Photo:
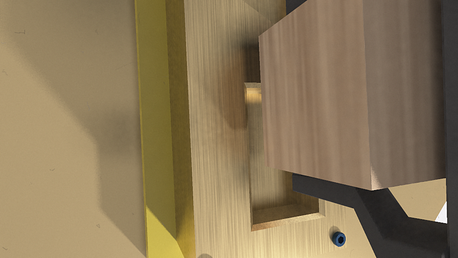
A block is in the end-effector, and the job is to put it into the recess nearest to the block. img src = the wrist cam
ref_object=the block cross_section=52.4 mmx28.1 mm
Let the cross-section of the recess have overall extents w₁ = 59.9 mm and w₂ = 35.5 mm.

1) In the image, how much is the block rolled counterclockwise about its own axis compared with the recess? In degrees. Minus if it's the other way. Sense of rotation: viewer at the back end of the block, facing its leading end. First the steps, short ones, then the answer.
Across its leading end, its midline runs from (288, 38) to (294, 163)
Matched to the recess, that would run from (288, 38) to (294, 163)
So it's rolled about 0°
Answer: 0
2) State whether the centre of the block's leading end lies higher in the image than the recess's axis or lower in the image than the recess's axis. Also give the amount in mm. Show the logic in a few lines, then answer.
Leading end at (291, 100), recess at (287, 153)
Gap along the axis ≈ 8.3 mm
Pushed straight in, it lands at (280, 103)
Its miss has a component of 50.8 px up in the image
Scale that way ≈ 2.21 px/mm
Offset = 50.8 / 2.21 = 23.0 mm
Answer: Higher, 23.0 mm
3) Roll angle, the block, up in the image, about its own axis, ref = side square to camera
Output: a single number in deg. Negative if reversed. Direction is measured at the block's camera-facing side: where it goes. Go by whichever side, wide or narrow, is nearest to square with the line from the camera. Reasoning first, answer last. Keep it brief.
Across its leading end, its midline runs from (288, 38) to (294, 163)
Square to the camera, that would run from (279, 39) to (302, 161)
So it's rolled about 9° up in the image
Answer: 9
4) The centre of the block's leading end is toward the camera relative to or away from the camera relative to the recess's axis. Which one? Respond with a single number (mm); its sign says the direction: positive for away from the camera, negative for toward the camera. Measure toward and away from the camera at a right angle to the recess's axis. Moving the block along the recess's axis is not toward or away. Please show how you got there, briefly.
Leading end at (291, 100), recess at (287, 153)
Gap along the axis ≈ 8.3 mm
Pushed straight in, it lands at (280, 103)
Its miss has a component of 4.8 px toward the camera
Scale that way ≈ 1.91 px/mm
Offset = 4.8 / 1.91 = 2.5 mm
Answer: -2.5
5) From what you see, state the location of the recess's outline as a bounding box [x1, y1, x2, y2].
[248, 87, 322, 226]
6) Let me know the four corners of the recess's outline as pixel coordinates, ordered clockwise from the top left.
(248, 87), (316, 88), (322, 213), (254, 226)
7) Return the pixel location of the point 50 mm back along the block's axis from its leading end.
(404, 78)
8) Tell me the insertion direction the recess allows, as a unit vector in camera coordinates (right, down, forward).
[-0.35, 0.02, 0.94]
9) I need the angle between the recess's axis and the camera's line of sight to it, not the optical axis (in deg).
33°
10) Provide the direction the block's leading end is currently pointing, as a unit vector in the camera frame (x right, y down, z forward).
[-0.35, 0.02, 0.94]
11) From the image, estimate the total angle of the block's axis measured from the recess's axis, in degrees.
0°
